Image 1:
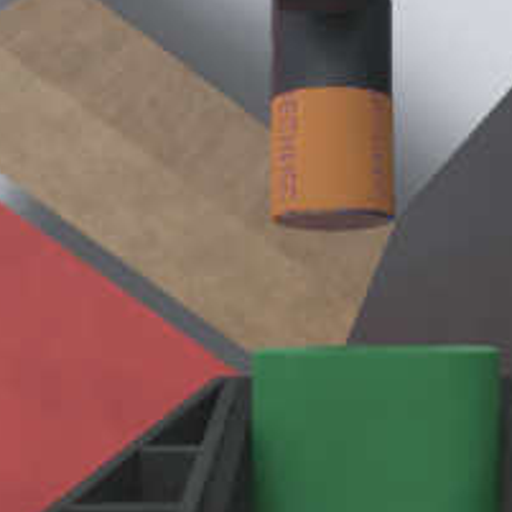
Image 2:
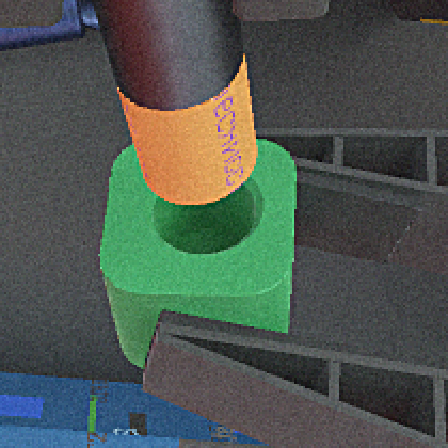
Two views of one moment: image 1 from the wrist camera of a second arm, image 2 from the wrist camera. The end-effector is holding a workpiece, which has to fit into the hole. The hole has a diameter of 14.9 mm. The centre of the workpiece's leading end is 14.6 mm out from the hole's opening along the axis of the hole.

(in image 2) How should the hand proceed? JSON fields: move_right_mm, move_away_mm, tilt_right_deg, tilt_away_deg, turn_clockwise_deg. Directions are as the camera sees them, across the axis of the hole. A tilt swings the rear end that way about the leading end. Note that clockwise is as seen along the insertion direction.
{"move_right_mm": 0.1, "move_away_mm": 6.1, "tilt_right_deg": 6, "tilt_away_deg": 0, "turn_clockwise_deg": 0}
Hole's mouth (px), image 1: (385,348)
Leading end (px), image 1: (333,222)
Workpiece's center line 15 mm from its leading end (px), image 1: (332,96)
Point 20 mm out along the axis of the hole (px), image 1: (384,176)
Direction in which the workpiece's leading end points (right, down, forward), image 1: [0.01, 0.99, -0.16]
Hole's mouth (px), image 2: (203,206)
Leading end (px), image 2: (199,160)
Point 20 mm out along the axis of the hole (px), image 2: (194,87)
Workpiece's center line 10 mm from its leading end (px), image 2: (185,93)
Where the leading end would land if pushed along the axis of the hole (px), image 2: (205,241)
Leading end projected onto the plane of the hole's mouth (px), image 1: (333,349)
